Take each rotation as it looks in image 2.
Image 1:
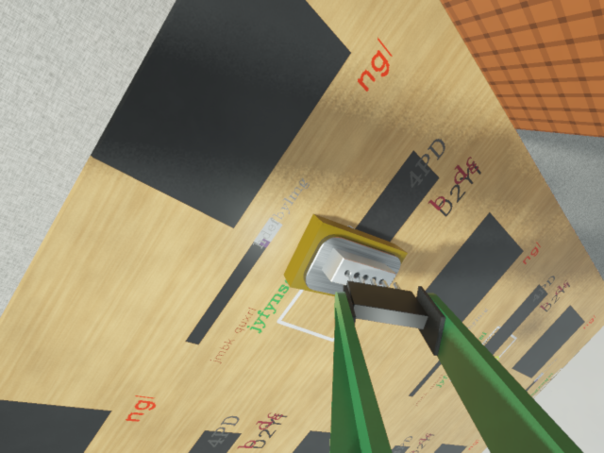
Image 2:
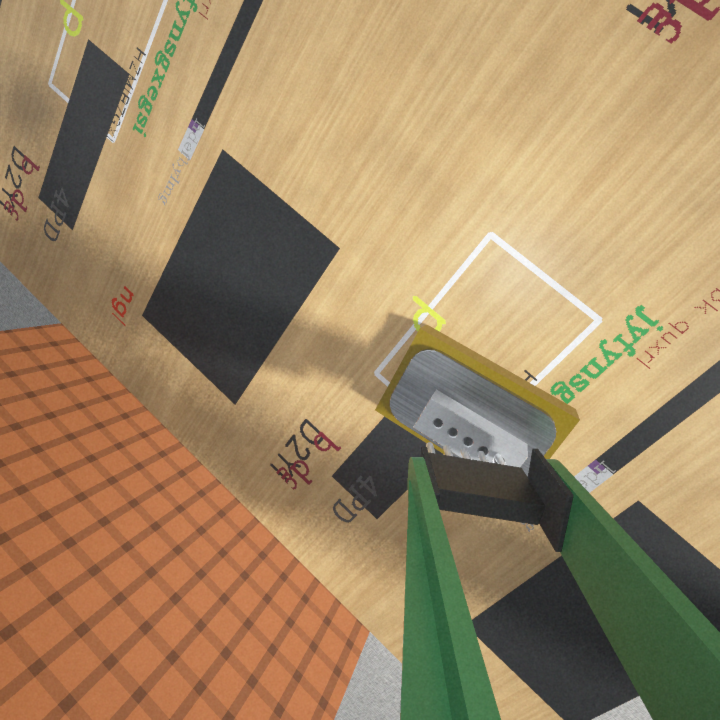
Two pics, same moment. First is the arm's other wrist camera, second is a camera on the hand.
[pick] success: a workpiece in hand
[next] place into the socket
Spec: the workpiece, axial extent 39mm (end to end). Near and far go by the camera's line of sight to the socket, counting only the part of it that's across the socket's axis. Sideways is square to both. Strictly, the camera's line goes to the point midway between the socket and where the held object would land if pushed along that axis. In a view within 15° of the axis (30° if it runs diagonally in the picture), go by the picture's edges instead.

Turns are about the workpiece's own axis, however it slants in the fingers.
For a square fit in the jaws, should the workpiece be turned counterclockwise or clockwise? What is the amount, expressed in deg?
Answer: Counterclockwise, 10°
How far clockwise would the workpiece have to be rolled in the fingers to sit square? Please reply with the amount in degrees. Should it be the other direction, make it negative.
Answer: -10
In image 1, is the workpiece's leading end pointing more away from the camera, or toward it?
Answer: Away
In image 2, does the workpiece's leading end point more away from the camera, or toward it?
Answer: Away
